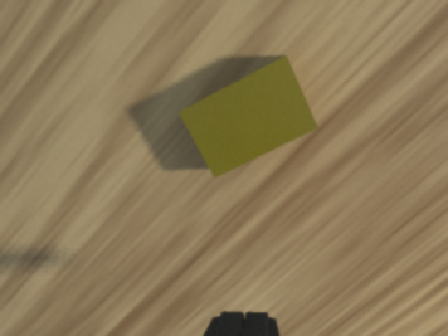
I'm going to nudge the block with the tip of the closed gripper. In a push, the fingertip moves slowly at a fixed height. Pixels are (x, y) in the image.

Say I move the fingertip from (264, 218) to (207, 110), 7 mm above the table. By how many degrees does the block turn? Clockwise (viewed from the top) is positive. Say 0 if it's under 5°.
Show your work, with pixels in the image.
In the image, it goes mostly up.
The center of mass is at (250, 117).
The push's line passes left of the center of mass.
Pushing up, left of the center of mass, turns it clockwise.
Answer: 51
